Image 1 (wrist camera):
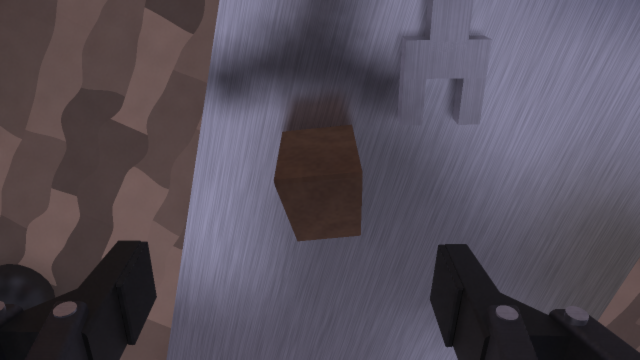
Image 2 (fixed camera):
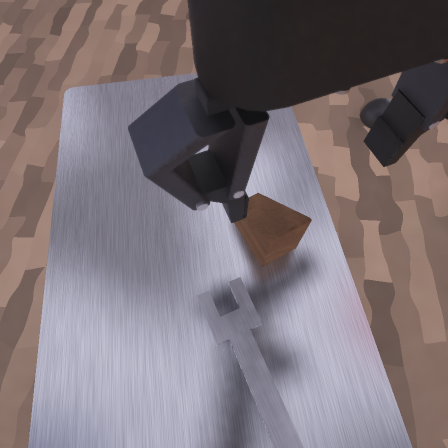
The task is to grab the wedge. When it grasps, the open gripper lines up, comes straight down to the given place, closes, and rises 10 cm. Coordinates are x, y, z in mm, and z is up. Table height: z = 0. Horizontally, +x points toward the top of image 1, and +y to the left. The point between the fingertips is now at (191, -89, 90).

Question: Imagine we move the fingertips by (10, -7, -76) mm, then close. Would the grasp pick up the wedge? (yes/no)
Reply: yes
